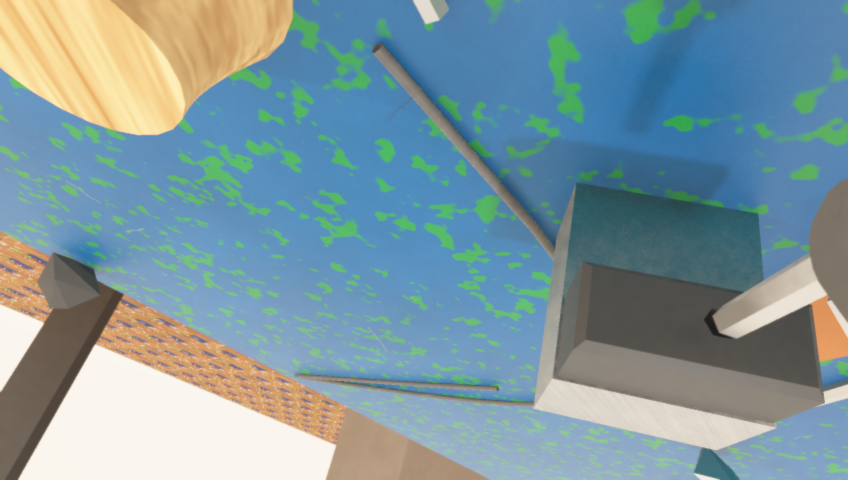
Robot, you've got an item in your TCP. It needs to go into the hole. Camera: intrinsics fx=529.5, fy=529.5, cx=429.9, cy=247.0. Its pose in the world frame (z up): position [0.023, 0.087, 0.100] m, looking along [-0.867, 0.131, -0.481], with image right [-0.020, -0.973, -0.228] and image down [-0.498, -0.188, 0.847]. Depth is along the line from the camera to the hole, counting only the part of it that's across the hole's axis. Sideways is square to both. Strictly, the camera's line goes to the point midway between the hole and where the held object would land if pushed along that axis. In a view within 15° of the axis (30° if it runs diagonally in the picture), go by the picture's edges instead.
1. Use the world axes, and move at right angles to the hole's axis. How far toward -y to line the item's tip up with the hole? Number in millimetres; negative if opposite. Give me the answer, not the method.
2.1
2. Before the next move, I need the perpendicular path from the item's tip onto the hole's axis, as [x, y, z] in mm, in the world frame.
[0.0, -2.1, -3.3]
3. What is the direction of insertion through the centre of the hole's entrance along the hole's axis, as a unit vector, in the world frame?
[-1.00, 0.00, 0.00]
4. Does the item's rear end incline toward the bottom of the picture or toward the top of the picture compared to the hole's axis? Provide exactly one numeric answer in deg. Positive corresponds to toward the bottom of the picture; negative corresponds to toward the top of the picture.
5.3
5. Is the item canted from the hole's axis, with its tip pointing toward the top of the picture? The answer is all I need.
yes
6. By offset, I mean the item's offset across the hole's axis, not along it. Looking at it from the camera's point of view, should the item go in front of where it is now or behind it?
behind
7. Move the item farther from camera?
Yes
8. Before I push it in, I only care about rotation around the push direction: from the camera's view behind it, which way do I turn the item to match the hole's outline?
Counterclockwise
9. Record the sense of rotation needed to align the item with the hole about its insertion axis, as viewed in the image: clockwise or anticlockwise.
anticlockwise
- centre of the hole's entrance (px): (721, 323)
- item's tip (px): (728, 322)
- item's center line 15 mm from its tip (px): (775, 296)
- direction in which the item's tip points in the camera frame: [0.00, 0.41, 0.91]
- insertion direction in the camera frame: [0.02, 0.50, 0.87]
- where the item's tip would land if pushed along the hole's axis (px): (711, 336)
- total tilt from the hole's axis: 5.7°
